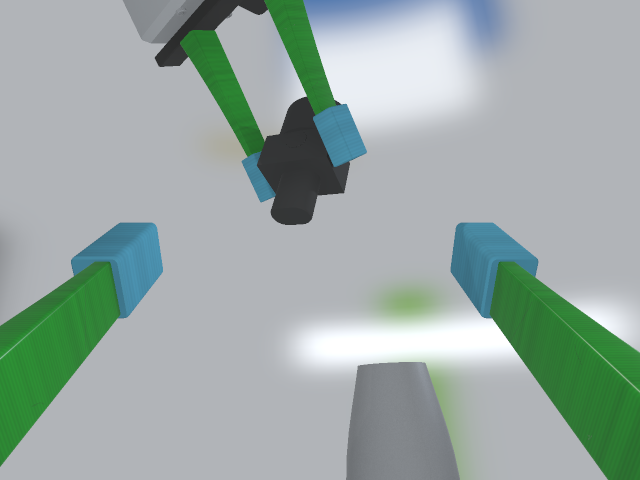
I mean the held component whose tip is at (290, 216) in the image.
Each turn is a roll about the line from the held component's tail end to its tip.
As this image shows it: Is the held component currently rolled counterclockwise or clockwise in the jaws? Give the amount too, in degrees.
Clockwise, 22.2 degrees
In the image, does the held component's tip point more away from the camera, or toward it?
Toward
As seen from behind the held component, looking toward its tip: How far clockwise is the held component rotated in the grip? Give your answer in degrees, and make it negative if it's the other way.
-22.2
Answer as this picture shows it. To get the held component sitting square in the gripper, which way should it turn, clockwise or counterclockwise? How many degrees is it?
Counterclockwise, 22.2 degrees
